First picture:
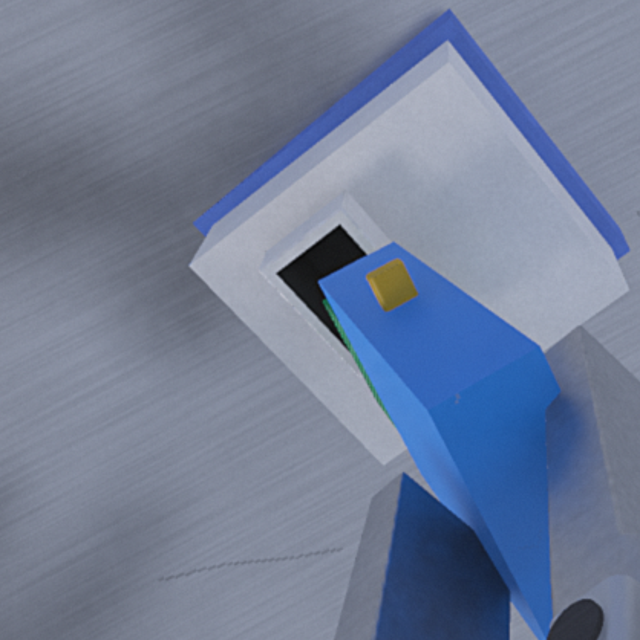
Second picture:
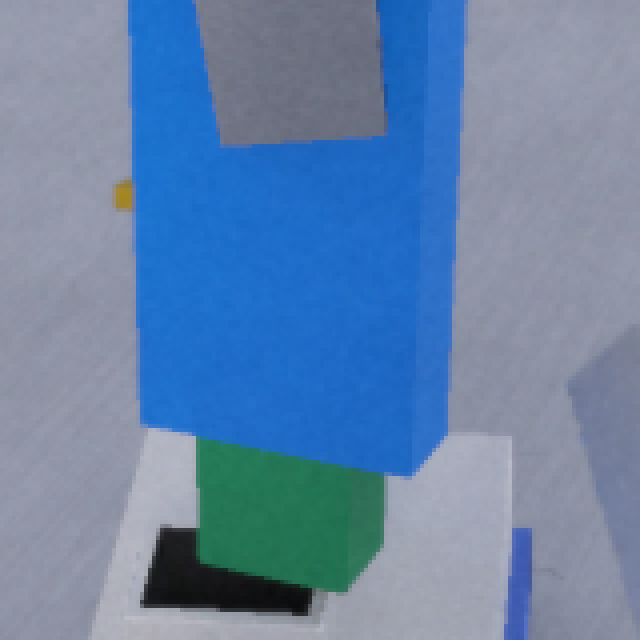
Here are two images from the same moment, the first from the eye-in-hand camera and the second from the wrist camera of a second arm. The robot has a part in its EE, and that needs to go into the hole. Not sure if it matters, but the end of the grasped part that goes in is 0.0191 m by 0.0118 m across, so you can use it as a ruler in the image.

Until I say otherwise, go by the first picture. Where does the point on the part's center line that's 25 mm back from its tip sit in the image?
(422, 376)
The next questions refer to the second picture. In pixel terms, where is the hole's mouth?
(232, 570)
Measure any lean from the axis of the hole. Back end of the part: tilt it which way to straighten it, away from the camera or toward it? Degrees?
Toward the camera, 17°
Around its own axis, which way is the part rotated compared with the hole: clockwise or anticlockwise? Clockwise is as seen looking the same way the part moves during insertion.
Clockwise
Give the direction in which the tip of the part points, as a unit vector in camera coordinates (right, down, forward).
[-0.01, 0.90, 0.43]
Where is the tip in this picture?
(291, 557)
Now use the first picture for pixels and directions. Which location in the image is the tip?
(381, 332)
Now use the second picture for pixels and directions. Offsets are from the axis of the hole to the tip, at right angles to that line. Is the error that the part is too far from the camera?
No
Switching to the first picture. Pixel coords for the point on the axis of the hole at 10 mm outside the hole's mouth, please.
(345, 321)
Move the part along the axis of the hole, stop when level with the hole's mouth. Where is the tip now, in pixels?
(382, 326)
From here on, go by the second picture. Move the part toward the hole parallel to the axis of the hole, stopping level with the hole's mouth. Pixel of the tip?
(293, 570)
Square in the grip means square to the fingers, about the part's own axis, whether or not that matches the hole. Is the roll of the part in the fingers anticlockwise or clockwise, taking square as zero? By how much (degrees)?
22 deg clockwise
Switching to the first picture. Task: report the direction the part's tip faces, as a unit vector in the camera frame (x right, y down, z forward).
[-0.35, -0.20, 0.92]
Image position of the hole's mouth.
(350, 295)
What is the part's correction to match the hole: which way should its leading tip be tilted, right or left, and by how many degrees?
Right, 14 degrees
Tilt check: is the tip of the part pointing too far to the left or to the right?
left
